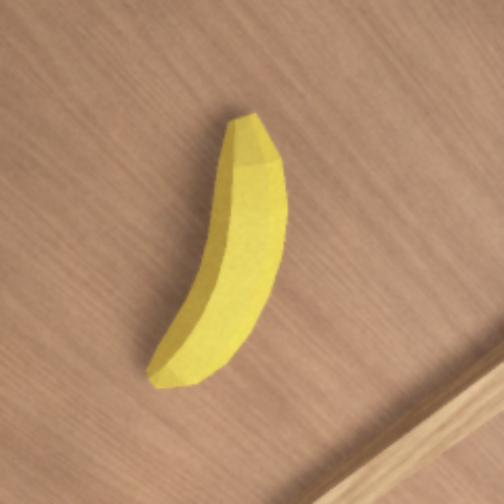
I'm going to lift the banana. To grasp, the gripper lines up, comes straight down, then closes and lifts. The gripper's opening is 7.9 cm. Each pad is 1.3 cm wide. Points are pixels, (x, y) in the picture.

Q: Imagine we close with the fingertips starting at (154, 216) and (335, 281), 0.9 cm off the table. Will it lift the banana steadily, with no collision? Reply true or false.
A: true
